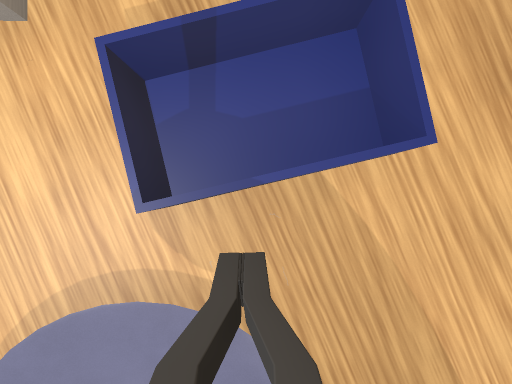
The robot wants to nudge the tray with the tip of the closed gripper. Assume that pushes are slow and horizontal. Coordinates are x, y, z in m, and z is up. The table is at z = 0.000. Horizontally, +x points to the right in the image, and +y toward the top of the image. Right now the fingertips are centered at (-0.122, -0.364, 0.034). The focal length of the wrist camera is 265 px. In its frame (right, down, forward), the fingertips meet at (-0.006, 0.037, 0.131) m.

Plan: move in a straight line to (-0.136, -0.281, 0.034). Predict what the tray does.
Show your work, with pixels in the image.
The push goes from (243, 267) to (215, 98).
In the image, it goes mostly up.
The center of mass is at (263, 108). Projected to the push's height, it's at (263, 97).
The push's line passes left of the center of mass.
Pushing up, left of the center of mass, turns it clockwise.
Answer: It slides, and turns clockwise by about 30° (seen from above).
